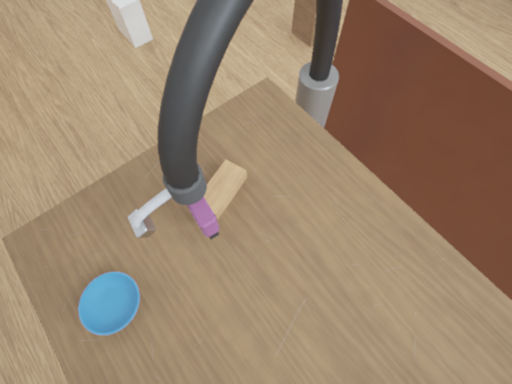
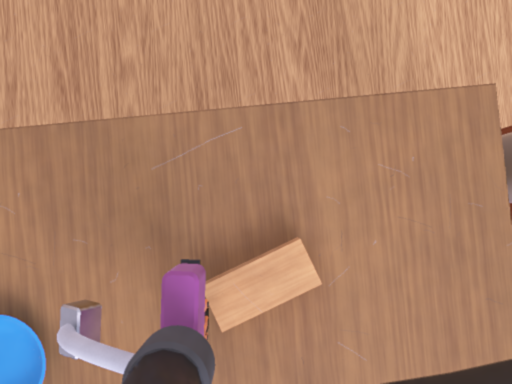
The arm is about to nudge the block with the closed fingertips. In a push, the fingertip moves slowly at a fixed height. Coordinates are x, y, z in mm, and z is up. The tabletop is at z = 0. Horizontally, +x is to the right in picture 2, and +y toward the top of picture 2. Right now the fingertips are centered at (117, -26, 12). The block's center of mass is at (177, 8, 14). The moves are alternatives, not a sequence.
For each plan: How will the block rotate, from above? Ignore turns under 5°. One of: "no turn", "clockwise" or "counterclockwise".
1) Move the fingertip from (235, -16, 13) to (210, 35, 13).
counterclockwise
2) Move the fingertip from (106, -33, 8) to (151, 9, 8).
clockwise
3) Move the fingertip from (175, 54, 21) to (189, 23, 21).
clockwise
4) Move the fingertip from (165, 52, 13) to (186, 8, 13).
clockwise
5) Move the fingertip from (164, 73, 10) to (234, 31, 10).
clockwise
